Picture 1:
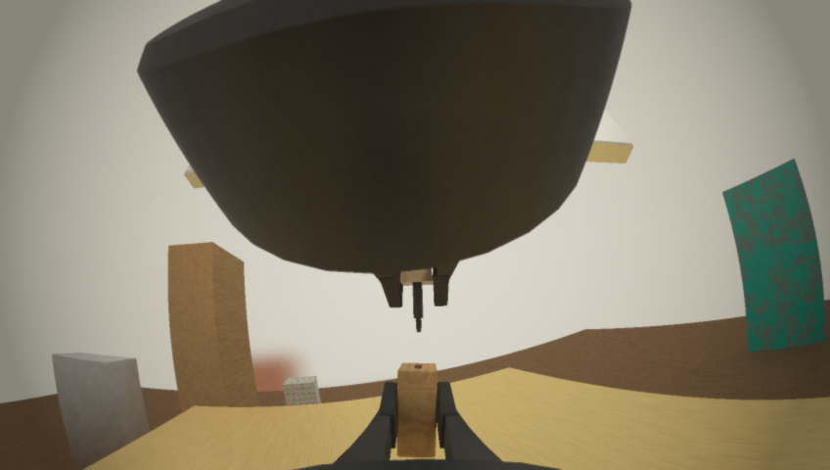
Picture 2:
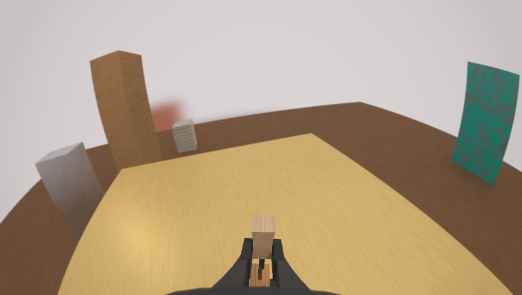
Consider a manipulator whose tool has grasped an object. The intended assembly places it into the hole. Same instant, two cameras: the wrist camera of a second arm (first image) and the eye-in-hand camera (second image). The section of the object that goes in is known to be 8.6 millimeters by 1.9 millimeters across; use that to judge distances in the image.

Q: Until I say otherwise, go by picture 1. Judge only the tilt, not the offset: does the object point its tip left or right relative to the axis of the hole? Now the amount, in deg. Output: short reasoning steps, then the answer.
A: Tip at x=419, y=332
20 mm back along its center line: x=417, y=282
If it were straight, that would be at x=419, y=282
The difference has a component of 1.9 px left
At about 2.48 px/mm, that's 1.9 / 2.48 = 0.8 mm
Its back end leans asin(0.8 / 20) = 2° that way, so its tip points right
Answer: right, 2°

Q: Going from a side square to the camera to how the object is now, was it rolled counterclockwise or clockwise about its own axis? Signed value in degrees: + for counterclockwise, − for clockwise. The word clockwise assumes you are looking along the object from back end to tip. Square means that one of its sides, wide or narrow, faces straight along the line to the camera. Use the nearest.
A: -3

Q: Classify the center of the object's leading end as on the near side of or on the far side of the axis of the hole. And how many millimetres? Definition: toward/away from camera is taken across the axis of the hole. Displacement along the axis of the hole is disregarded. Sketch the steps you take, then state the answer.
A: Picture 1: tip at x=419, y=332, hole at x=418, y=366
Picture 2: tip at x=261, y=266, hole at x=259, y=274
Let g be the gap along the axis, d the offset away from picture 1's camera, and s the offset to the right in picture 1
s ≈ 0.3 mm
In picture 1 it looks 13.9 mm out along the axis: 0.99 g + 0.16 d = 13.9
In picture 2 it looks 6.0 mm out along the axis: 0.51 g + 0.85 d + 0.1 s = 6.0
Solving: g = 14.3 mm, d = -1.6 mm
Answer: near side, 1.6 mm
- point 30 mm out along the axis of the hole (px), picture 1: x=418, y=293
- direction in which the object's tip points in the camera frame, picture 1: [0.03, 0.96, -0.27]
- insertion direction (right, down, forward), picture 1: [-0.01, 0.96, -0.26]
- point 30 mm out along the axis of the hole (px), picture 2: x=262, y=251
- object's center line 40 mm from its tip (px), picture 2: x=263, y=228
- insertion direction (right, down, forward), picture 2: [-0.06, 0.93, 0.37]
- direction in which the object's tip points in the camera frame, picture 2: [-0.02, 0.93, 0.37]
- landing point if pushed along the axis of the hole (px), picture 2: x=260, y=275
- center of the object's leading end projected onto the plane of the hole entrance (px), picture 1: x=418, y=367

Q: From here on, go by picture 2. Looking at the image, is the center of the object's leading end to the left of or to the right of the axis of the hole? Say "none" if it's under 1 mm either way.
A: none
